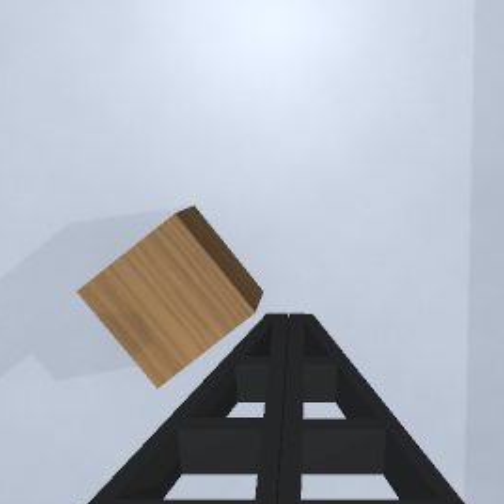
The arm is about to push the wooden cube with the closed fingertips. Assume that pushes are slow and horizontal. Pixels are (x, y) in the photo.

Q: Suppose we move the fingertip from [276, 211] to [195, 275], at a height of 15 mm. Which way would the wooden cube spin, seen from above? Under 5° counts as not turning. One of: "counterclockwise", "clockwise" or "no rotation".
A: no rotation
